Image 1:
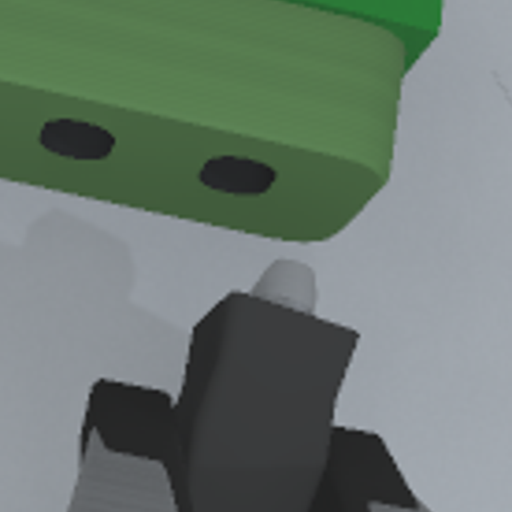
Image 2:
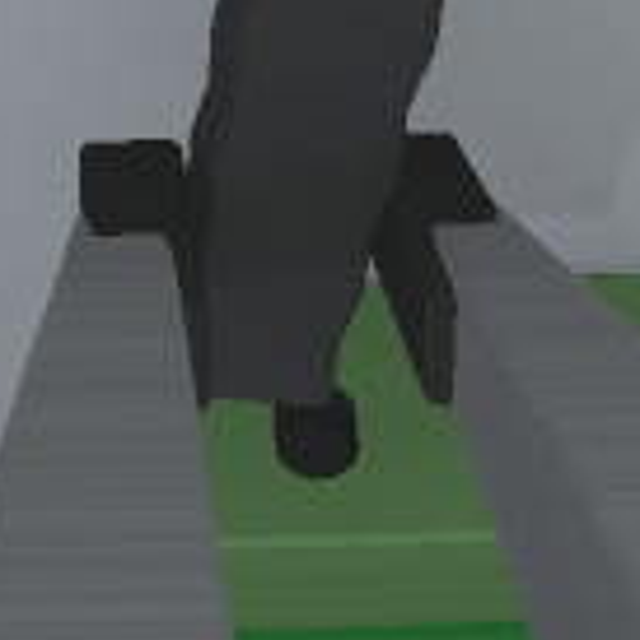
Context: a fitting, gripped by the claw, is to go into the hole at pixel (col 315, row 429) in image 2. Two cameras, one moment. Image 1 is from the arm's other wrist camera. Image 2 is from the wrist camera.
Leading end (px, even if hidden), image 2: [237, 363]
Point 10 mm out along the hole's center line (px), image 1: [221, 271]
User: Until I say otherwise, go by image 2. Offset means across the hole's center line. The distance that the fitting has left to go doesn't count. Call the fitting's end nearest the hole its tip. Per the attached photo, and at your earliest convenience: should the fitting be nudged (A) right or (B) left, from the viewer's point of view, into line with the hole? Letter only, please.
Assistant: A
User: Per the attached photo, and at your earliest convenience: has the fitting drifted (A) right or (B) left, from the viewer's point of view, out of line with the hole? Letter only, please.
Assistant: B
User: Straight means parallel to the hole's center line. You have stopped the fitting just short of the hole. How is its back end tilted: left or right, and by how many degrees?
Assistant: Right, 6°
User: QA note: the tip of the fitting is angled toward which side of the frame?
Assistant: Left
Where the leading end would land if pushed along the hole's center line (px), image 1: [301, 194]
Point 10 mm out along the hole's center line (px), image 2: [324, 358]
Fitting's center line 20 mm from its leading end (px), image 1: [237, 462]
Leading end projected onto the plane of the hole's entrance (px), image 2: [233, 420]
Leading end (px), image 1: [289, 270]
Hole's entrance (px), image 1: [237, 176]
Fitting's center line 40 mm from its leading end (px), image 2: [321, 15]
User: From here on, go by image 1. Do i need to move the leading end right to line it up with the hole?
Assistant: No
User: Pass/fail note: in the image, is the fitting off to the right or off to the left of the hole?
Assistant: Off to the right
